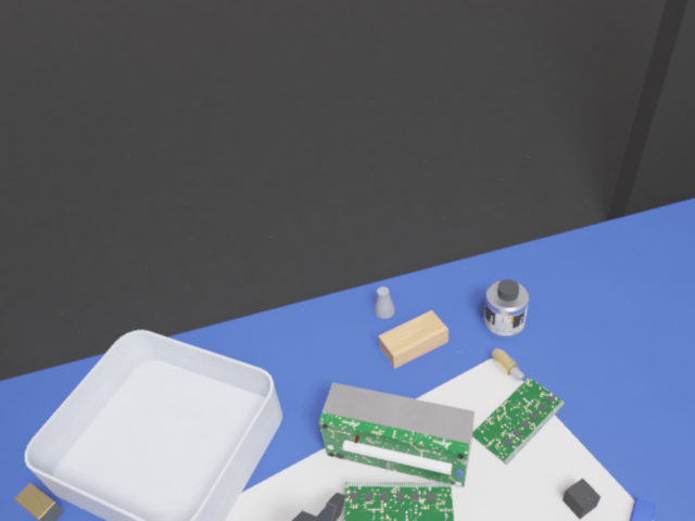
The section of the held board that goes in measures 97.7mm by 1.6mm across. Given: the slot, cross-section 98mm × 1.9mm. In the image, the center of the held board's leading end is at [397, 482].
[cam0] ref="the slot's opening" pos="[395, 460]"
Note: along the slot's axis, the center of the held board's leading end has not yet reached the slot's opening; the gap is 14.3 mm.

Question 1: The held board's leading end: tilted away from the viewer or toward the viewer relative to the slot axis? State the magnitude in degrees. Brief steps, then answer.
If it were straight, the held board would be seen about 66° from end-on
It's seen about 65° from end-on
Its tail end leans 66 - 65 = 1° toward the viewer, so its leading end points away from the viewer
Answer: 1 degree away
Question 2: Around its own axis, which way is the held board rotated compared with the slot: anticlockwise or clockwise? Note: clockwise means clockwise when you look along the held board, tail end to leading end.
Clockwise
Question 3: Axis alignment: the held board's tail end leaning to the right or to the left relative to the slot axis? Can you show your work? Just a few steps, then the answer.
Leading end at [397, 482]
30 mm back along its center line: [398, 515]
If it were straight, that would be at [390, 514]
The difference has a component of 8.8 px to the right
At about 1.14 px/mm, that's 8.8 / 1.14 = 7.7 mm
Its tail end leans asin(7.7 / 30) = 15° that way, so its leading end points to the left
Answer: Right
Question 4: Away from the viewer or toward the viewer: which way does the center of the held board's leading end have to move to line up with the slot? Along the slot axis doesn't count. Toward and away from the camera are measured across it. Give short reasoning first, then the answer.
Leading end at [397, 482], slot at [395, 460]
Gap along the axis ≈ 14.3 mm
Pushed straight in, it lands at [401, 468]
Its miss has a component of 6.1 px away from the viewer
Scale that way ≈ 0.49 px/mm
Offset = 6.1 / 0.49 = 12.4 mm
Answer: Toward
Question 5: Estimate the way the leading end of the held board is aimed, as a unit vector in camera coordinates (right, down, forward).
[0.03, -0.70, 0.71]
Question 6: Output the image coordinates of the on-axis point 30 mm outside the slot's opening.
[387, 490]
